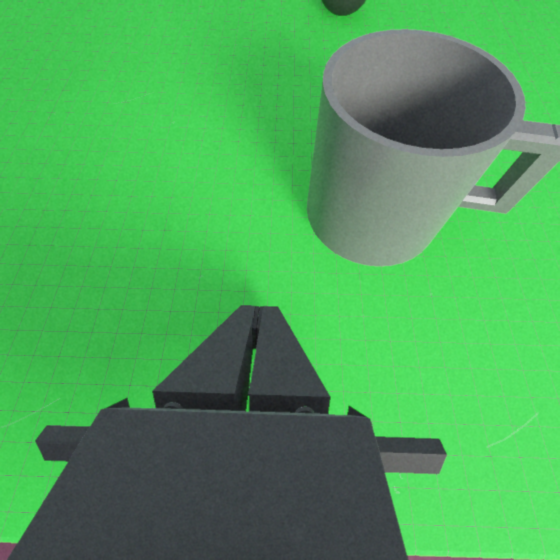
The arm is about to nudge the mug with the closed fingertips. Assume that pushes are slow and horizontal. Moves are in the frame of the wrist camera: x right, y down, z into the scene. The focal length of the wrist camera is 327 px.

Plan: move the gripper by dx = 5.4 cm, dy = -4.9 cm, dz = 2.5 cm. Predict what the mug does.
It slides along with almost no turn.

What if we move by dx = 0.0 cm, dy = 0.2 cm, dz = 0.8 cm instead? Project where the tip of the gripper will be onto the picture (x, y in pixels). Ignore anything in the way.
[260, 318]

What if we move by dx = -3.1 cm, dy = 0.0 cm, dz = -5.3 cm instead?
[151, 334]

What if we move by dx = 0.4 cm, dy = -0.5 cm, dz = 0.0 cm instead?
[268, 305]
